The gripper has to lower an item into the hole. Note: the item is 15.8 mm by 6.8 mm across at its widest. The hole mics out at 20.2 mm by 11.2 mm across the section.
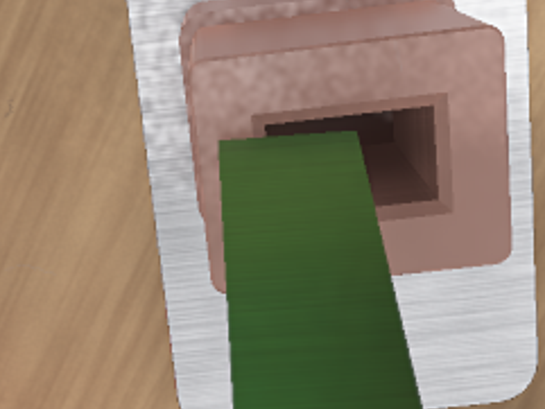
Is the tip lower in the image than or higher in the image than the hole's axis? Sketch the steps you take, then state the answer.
Tip at (288, 163), hole at (353, 164)
Gap along the axis ≈ 7.4 mm
Pushed straight in, it lands at (285, 153)
Its miss has a component of 11.1 px up in the image
Scale that way ≈ 8.53 px/mm
Offset = 11.1 / 8.53 = 1.3 mm
=> higher
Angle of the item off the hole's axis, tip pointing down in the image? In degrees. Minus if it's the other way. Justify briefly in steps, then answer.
Tip at (288, 163)
50 mm back along its center line: (321, 395)
If it were straight, that would be at (315, 255)
The difference has a component of 145.4 px down in the image
At about 11.28 px/mm, that's 145.4 / 11.28 = 12.9 mm
Its tail end leans asin(12.9 / 50) = 15° that way, so its tip points up in the image
=> -15
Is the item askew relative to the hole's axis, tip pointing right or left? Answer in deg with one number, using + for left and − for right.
1
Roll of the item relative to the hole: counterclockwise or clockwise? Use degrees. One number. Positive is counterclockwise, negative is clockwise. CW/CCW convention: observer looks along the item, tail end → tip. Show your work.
Across its tip, its midline runs from (219, 168) to (356, 158)
Matched to the hole, that would run from (219, 170) to (356, 155)
So it's rolled about 2° clockwise
=> -2
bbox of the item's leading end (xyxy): [217, 130, 356, 195]
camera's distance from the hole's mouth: 18.7 cm
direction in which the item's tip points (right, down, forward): [-0.02, -0.61, 0.79]
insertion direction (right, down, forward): [0.00, -0.39, 0.92]
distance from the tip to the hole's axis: 8.3 mm
